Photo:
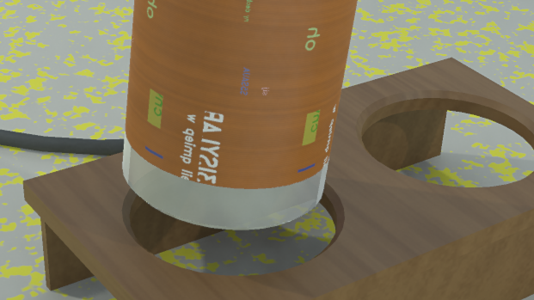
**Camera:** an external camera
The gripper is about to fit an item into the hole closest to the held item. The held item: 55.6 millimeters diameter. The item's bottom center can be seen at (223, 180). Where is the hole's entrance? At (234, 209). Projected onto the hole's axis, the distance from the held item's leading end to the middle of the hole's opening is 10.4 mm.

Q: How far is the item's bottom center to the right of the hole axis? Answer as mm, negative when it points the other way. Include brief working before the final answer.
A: Bottom at (223, 180), hole at (234, 209)
Gap along the axis ≈ 10.4 mm
Pushed straight in, it lands at (222, 211)
Its miss has a component of 11.6 px left
Scale that way ≈ 3.54 px/mm
Offset = 11.6 / 3.54 = 3.3 mm
Final answer: -3.3
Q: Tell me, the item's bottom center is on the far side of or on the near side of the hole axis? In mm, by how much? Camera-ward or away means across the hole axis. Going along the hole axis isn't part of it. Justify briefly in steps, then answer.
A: Bottom at (223, 180), hole at (234, 209)
Gap along the axis ≈ 10.4 mm
Pushed straight in, it lands at (222, 211)
Its miss has a component of 2.5 px to the near side
Scale that way ≈ 1.95 px/mm
Offset = 2.5 / 1.95 = 1.3 mm
Final answer: near side, 1.3 mm
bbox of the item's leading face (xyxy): [130, 137, 315, 229]
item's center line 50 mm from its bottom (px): (245, 10)
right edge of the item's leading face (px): (314, 190)
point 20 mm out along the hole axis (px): (236, 148)
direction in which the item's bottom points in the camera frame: [-0.16, 0.84, 0.51]
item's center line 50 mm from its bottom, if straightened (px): (227, 13)
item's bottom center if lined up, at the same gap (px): (235, 178)
